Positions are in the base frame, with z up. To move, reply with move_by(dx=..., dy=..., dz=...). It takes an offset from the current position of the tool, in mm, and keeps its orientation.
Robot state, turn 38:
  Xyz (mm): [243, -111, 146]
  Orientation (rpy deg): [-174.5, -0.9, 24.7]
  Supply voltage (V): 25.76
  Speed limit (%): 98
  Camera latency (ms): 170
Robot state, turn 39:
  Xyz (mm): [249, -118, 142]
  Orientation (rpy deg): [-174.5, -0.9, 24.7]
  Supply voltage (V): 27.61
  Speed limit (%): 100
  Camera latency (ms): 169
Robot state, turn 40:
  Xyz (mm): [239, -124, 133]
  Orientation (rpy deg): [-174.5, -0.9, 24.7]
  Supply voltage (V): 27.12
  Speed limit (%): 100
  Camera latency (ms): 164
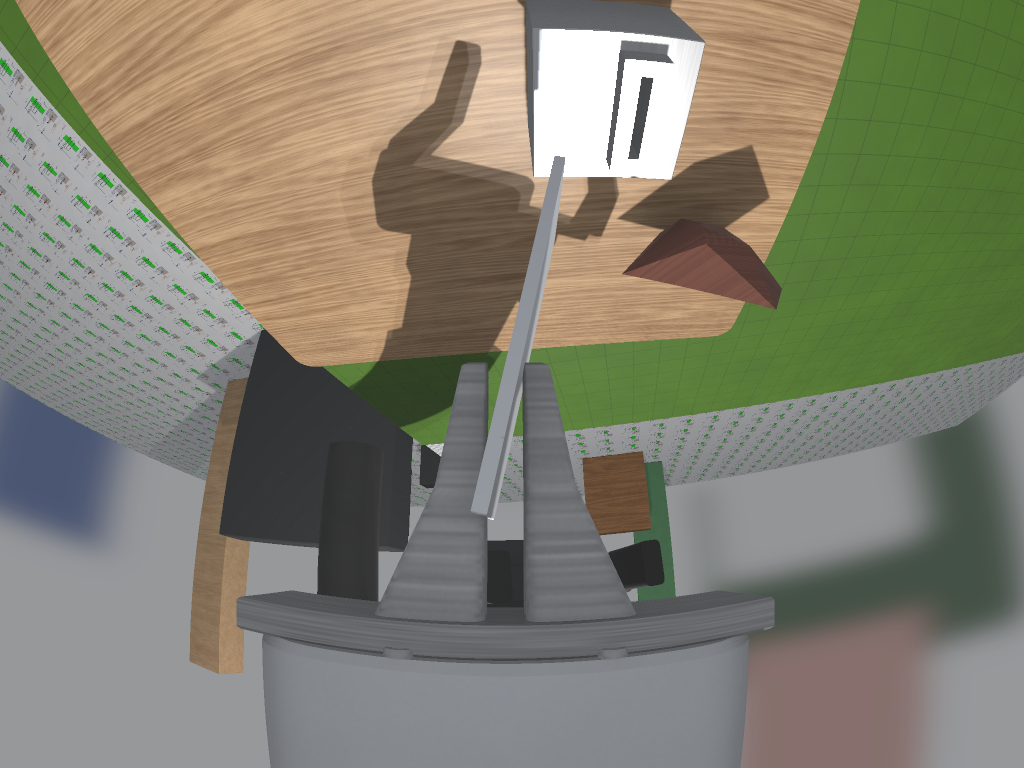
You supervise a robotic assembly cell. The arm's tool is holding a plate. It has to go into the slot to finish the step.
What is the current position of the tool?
[239, -124, 133]

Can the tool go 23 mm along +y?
move_by(dx=0, dy=23, dz=0)
